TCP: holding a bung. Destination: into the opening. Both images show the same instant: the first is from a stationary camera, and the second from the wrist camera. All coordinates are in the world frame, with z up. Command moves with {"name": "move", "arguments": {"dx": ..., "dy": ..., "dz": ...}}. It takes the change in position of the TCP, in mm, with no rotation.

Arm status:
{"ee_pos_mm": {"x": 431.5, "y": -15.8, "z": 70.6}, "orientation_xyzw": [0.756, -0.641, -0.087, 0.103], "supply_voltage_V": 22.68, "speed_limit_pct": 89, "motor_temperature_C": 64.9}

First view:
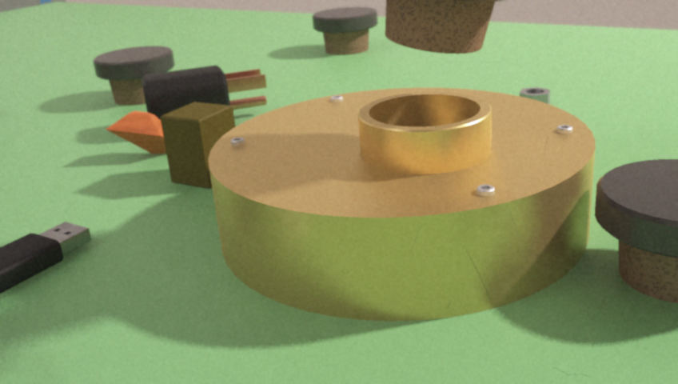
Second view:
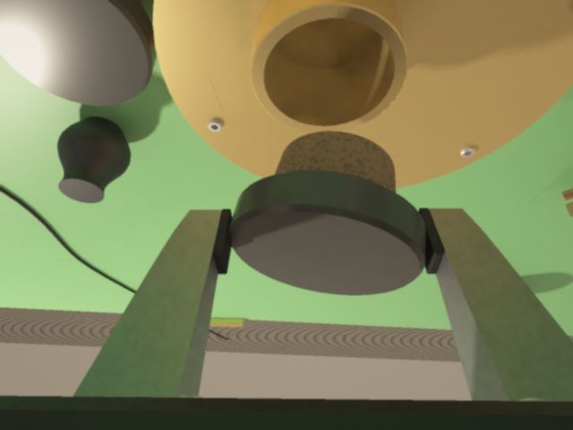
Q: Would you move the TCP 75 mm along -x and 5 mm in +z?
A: {"name": "move", "arguments": {"dx": -75.0, "dy": 0.0, "dz": 5.0}}
